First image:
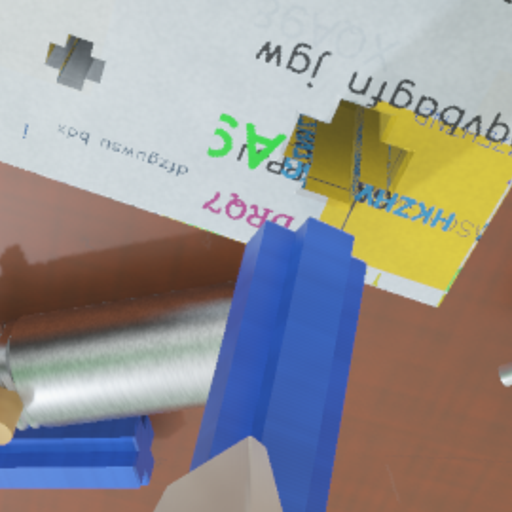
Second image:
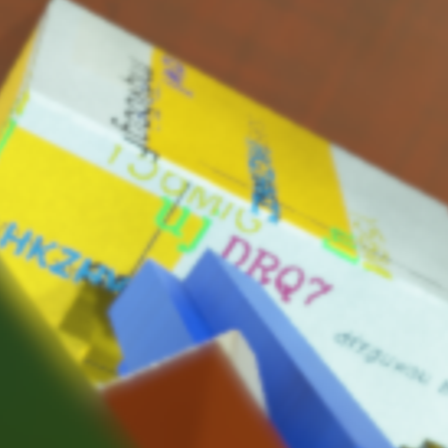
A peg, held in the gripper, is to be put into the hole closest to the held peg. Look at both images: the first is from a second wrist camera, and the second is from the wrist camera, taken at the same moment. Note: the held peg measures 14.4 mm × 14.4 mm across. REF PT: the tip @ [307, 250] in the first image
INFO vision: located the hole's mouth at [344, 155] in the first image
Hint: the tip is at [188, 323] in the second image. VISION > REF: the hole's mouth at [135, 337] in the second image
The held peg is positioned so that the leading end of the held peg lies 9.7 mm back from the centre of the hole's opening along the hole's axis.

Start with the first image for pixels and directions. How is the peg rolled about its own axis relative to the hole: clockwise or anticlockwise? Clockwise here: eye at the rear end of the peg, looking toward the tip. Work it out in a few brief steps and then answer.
Across its tip, its midline runs from [260, 230] to [352, 270]
Matched to the hole, that would run from [257, 234] to [356, 266]
So it's rolled about 8° clockwise
So: Clockwise
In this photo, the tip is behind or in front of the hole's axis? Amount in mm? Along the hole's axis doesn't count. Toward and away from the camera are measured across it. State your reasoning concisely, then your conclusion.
The first image: tip at [307, 250], hole at [344, 155]
The second image: tip at [188, 323], hole at [135, 337]
Let g be the gap along the axis, d the offset away from the first image's camera, and s the offset to the right in the first image
s ≈ -3.6 mm
In the first image it looks 12.5 mm out along the axis: 0.54 g + 0.84 d + 0.02 s = 12.5
In the second image it looks -1.5 mm out along the axis: 0.54 g - 0.83 d - 0.14 s = -1.5
Solving: g = 9.7 mm, d = 8.7 mm
So: 8.7 mm behind
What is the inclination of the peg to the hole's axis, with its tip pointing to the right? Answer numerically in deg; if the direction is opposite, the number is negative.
4
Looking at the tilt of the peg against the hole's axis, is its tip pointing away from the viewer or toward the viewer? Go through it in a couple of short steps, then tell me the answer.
If it were straight, the peg would be seen about 38° from end-on
It's seen about 55° from end-on
Its rear end leans 55 - 38 = 17° away from the viewer, so its tip points toward the viewer
So: Toward
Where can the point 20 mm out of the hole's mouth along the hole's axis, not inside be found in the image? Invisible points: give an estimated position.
[336, 248]
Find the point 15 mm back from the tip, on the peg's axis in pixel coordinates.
[286, 349]
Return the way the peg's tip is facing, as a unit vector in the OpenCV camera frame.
[0.21, -0.80, 0.56]
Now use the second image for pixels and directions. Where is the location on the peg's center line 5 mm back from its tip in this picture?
[196, 338]
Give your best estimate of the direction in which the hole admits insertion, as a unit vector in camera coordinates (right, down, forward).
[-0.13, -0.45, 0.88]
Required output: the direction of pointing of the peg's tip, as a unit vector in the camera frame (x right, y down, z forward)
[-0.28, -0.19, 0.94]
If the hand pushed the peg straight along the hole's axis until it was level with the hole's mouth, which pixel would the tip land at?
[188, 273]
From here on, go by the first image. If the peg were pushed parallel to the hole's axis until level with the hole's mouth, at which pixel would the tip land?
[312, 207]
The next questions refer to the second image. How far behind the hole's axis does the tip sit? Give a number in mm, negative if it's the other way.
-7.8
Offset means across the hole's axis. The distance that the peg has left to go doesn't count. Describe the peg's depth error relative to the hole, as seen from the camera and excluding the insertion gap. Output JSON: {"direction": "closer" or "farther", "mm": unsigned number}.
{"direction": "closer", "mm": 7.8}
